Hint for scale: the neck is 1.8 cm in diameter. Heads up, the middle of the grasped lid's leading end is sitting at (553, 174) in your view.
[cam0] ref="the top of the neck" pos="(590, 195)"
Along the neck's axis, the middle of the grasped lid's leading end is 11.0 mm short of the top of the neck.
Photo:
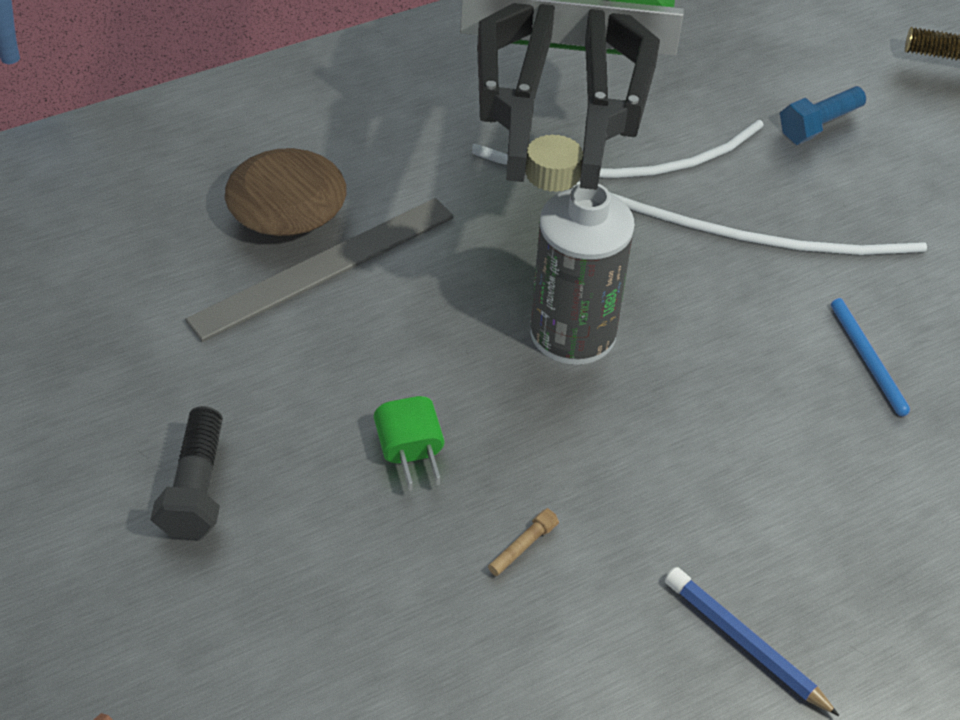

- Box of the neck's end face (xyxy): [570, 181, 610, 209]
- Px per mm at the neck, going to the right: 2.2
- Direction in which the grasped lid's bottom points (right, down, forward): [-0.05, 0.69, 0.72]
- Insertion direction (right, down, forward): [-0.03, 0.64, 0.77]
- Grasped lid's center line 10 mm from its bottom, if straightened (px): (554, 157)
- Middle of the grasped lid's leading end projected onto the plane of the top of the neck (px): (551, 192)
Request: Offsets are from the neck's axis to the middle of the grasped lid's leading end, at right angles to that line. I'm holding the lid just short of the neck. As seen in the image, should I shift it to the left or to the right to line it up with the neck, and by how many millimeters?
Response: To the right, 17.6 mm
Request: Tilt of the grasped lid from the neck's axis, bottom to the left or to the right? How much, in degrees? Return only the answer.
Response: 0°
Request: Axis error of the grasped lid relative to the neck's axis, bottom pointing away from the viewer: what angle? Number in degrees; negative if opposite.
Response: -5
